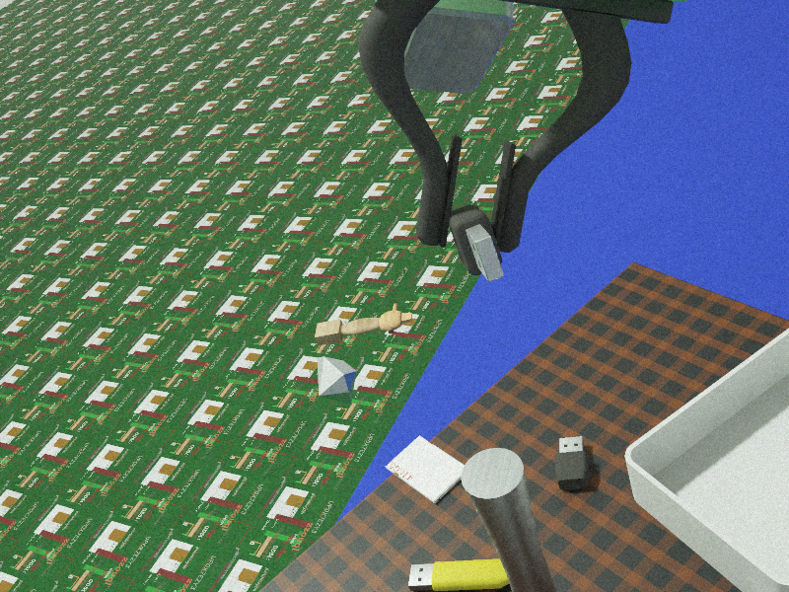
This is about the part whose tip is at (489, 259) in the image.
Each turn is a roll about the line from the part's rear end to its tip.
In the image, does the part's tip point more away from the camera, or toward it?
toward
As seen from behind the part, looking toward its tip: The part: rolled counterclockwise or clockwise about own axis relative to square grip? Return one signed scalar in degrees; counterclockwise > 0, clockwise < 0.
-28
